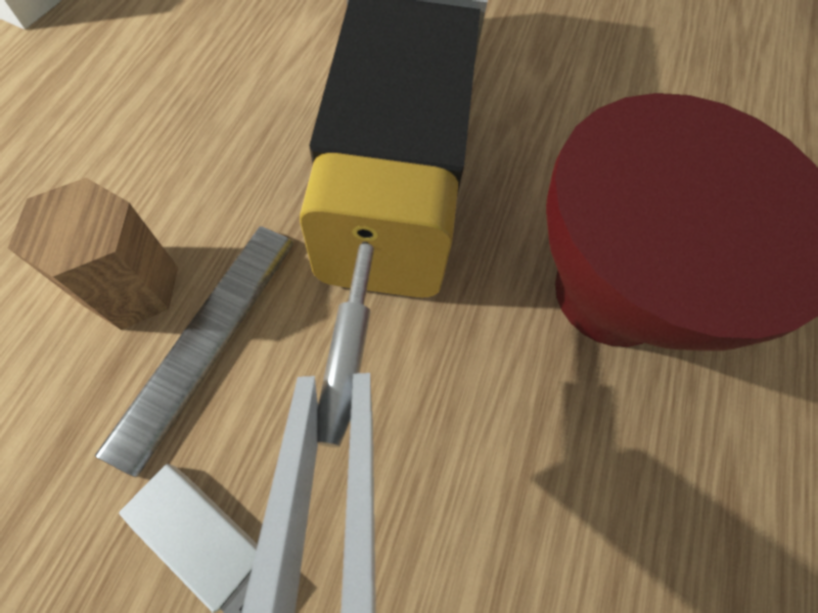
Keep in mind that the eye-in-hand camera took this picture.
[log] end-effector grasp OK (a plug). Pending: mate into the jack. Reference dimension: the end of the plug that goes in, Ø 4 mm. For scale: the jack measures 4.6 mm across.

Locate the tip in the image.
[367, 246]

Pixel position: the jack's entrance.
[365, 233]

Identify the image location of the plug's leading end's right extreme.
[372, 247]

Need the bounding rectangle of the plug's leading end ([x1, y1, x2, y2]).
[361, 243, 372, 249]

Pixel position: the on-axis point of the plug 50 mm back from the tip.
[328, 443]

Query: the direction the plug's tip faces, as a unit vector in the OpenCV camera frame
[0.13, -0.90, 0.42]

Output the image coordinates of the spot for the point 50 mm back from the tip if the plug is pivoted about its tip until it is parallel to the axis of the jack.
[329, 443]

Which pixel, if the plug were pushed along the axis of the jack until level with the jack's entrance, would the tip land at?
[371, 220]

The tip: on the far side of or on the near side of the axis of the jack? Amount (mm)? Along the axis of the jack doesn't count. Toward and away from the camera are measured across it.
near side, 6.8 mm

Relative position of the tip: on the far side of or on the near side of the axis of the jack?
near side

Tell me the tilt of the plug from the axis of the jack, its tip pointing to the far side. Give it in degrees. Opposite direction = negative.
0
